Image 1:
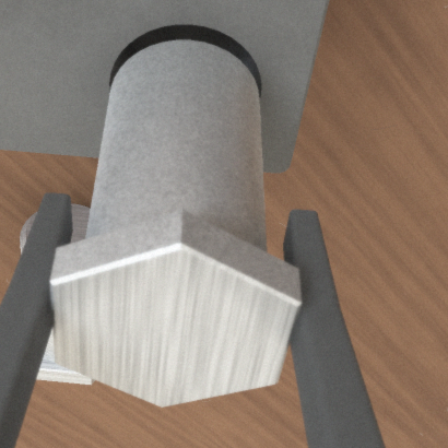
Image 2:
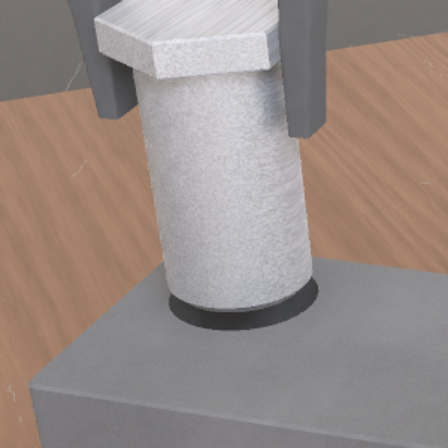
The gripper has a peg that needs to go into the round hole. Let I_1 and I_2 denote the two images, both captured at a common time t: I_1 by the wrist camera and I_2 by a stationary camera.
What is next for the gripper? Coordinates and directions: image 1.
It's lined up and straight, so push it straight in.
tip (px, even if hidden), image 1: (184, 97)
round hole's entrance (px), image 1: (184, 90)
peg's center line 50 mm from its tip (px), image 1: (172, 290)
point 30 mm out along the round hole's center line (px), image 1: (177, 191)
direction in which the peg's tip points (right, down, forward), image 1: [0.08, -0.70, 0.71]
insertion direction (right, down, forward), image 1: [0.09, -0.70, 0.71]
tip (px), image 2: (241, 283)
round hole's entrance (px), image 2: (244, 295)
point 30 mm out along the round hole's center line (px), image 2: (226, 162)
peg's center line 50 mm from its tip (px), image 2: (210, 53)
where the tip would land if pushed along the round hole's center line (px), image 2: (243, 296)
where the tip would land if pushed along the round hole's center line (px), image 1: (184, 88)
